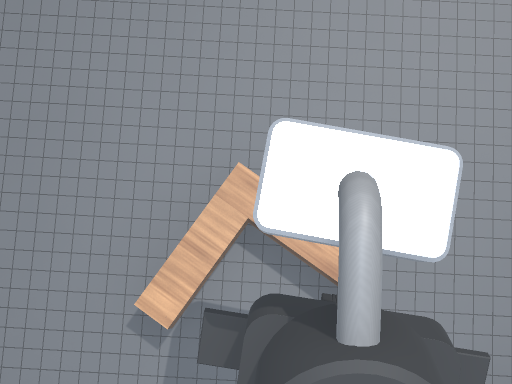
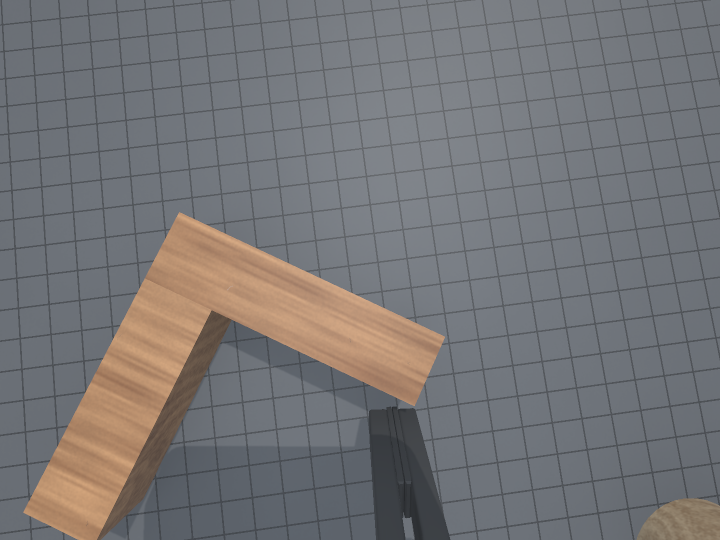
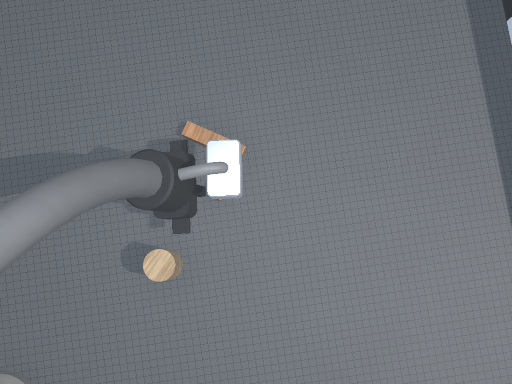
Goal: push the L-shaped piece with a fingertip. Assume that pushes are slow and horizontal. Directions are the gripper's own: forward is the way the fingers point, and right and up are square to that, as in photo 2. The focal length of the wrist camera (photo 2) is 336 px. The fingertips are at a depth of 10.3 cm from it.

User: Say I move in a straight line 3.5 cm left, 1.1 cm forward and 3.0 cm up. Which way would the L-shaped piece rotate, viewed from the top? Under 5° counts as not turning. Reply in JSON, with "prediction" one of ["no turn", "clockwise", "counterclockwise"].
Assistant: {"prediction": "counterclockwise"}
